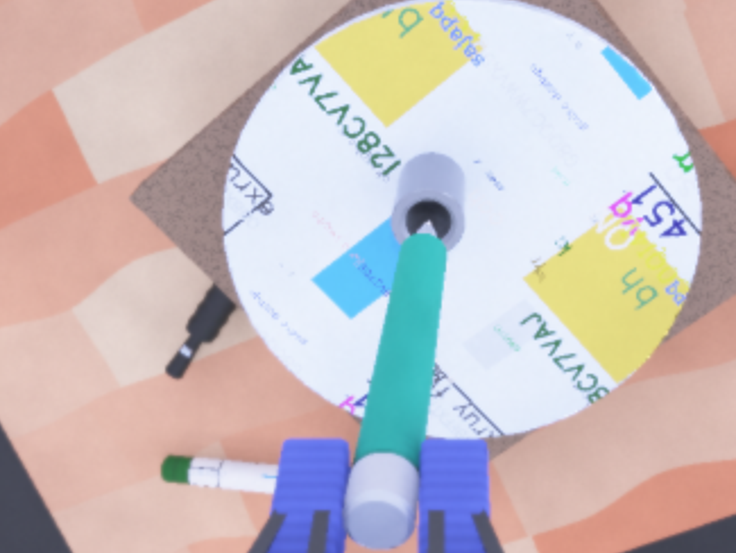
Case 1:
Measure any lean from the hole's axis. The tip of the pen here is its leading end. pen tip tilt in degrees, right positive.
2
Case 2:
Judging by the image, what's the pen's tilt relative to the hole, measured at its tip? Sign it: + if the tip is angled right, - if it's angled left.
2°
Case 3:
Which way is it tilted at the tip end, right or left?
right
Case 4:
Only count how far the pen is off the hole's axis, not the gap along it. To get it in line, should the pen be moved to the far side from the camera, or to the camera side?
To the far side from the camera, 4 mm.
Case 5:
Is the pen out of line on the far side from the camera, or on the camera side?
On the camera side, 4 mm.
